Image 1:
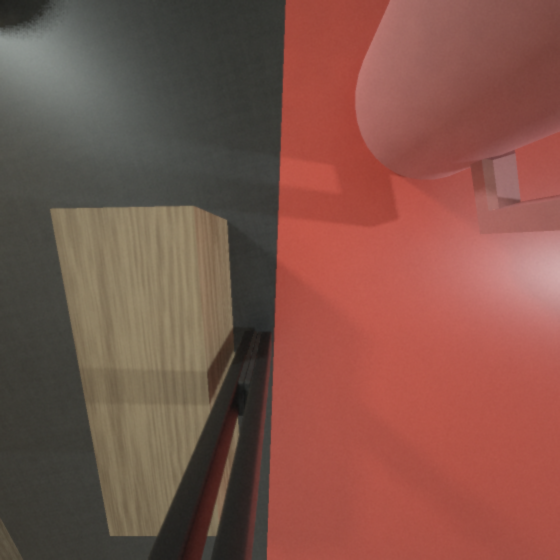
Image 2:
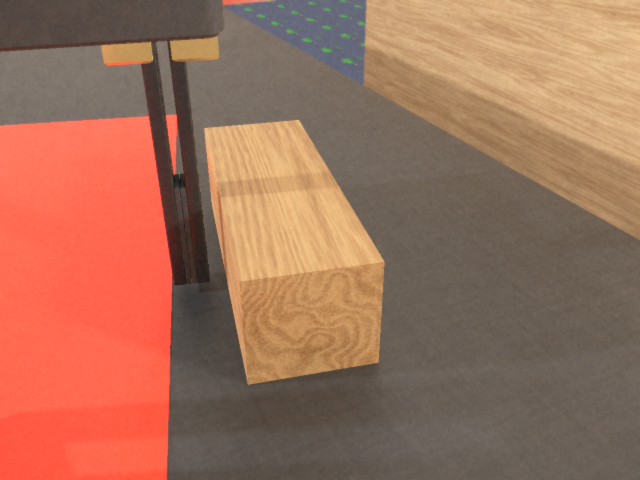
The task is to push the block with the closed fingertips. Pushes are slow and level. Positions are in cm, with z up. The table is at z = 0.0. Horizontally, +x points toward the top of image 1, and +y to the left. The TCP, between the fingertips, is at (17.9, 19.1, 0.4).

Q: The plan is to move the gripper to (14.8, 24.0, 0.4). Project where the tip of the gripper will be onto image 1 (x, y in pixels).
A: (171, 394)

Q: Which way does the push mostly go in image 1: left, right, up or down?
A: left

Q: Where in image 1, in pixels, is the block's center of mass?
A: (174, 362)

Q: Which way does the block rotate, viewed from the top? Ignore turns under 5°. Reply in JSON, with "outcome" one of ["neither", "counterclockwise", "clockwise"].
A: {"outcome": "clockwise"}

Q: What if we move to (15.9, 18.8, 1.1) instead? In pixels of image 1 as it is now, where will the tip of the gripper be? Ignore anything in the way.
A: (262, 385)

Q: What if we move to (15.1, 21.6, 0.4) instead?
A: (213, 390)

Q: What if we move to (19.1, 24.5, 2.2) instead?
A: (132, 335)
